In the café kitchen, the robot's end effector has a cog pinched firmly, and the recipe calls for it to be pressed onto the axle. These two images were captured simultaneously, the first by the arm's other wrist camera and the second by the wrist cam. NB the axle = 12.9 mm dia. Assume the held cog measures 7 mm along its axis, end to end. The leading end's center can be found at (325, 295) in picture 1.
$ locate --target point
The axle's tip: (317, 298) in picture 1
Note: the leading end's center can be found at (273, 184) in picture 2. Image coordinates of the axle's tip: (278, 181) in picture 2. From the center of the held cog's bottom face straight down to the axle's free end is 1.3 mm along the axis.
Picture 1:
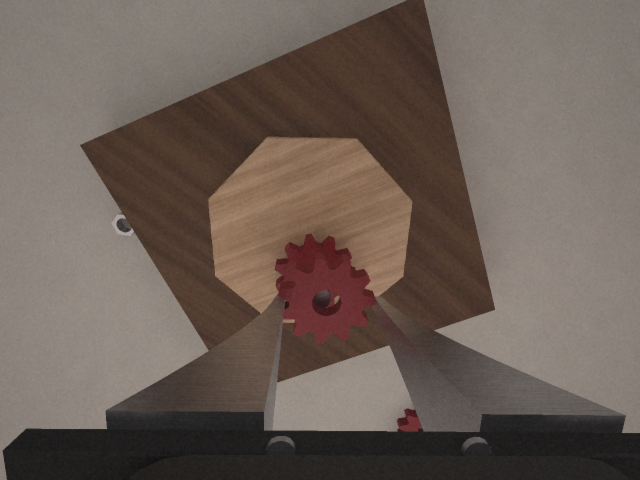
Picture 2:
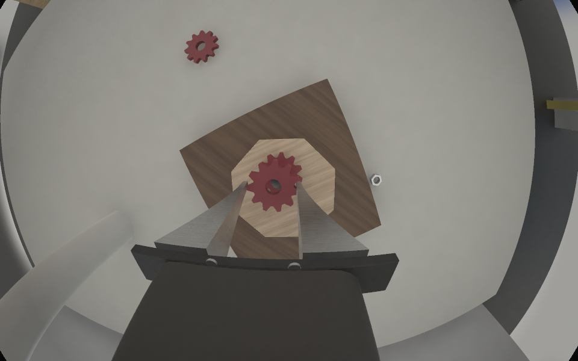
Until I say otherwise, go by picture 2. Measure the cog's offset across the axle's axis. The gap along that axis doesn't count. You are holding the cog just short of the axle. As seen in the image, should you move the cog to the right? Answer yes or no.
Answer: Yes

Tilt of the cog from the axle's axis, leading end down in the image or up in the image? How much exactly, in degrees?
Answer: 0°

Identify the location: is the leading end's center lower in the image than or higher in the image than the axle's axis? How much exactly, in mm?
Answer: lower, 2.8 mm

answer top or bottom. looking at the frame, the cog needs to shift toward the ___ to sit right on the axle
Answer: top
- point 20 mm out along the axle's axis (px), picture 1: (319, 323)
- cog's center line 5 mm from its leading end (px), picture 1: (326, 300)
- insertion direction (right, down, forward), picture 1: [-0.03, -0.36, 0.93]
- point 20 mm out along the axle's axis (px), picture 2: (276, 187)
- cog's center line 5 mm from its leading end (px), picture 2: (273, 186)
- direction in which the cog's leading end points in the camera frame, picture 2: [0.01, -0.23, 0.97]
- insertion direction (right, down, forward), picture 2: [0.01, -0.23, 0.97]
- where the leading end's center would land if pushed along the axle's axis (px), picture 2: (274, 184)
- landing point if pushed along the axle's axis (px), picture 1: (325, 293)
